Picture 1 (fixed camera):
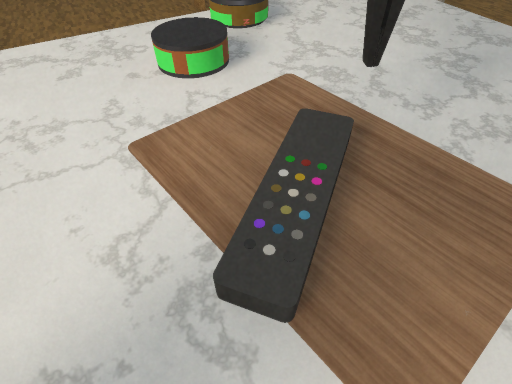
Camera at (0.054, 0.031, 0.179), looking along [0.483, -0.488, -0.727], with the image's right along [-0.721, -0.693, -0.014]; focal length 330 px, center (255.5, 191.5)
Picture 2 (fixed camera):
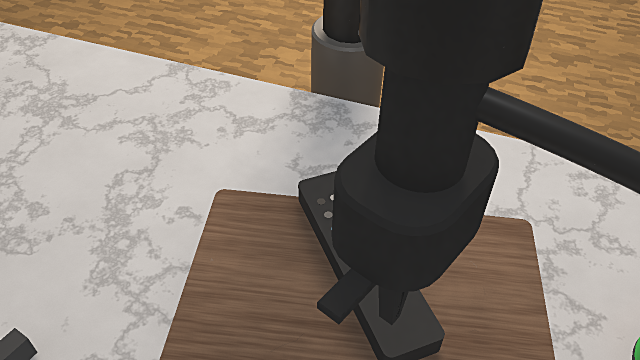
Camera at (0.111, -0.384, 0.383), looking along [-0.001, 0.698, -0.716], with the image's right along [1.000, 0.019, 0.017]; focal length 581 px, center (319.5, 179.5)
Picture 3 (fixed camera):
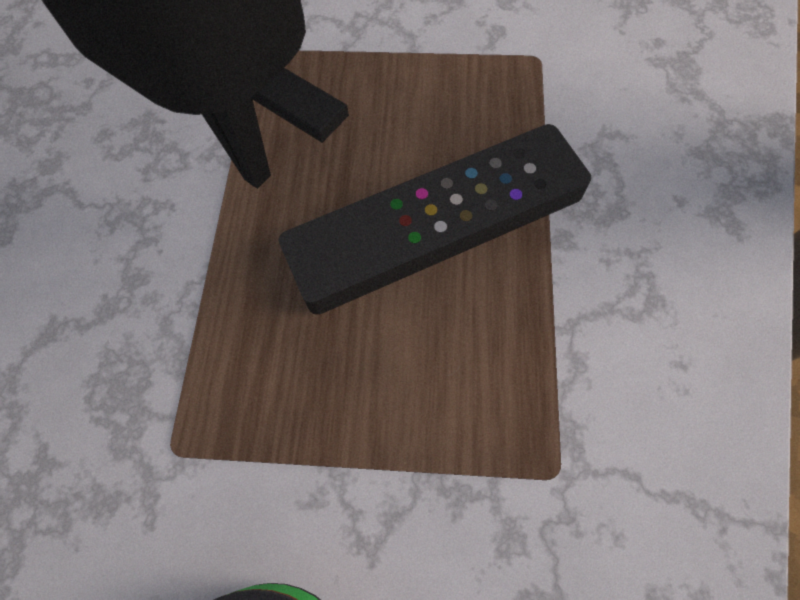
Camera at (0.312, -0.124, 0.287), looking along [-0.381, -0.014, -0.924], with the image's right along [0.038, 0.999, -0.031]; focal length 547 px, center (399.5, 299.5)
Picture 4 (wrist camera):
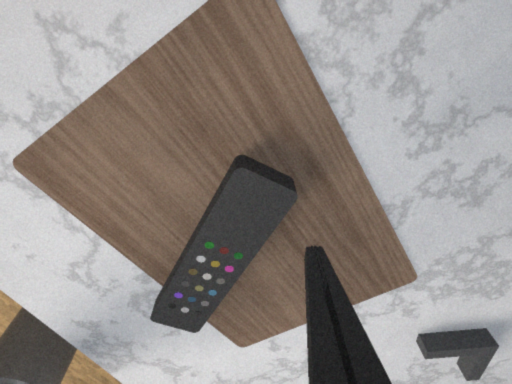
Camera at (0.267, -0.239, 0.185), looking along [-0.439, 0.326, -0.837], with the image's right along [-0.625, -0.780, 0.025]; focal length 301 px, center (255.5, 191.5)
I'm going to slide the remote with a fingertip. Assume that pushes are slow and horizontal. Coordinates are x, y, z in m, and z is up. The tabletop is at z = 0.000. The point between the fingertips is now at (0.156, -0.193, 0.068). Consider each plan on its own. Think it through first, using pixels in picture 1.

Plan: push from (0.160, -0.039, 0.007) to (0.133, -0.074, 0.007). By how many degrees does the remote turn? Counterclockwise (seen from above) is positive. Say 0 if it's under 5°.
Center of mass: (297, 190)
Path: (214, 236) to (282, 227)
Looking along the push, its line passes 0.029 m right of the center of mass.
Pushing on the right turns it counterclockwise.
Answer: 17

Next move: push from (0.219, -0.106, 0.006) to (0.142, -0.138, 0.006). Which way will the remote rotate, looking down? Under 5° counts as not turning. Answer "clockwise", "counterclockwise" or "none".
Center of mass: (297, 190)
Path: (229, 148) to (328, 172)
Looking along the push, its line passes 0.030 m left of the center of mass.
Pushing on the left turns it clockwise.
Answer: clockwise
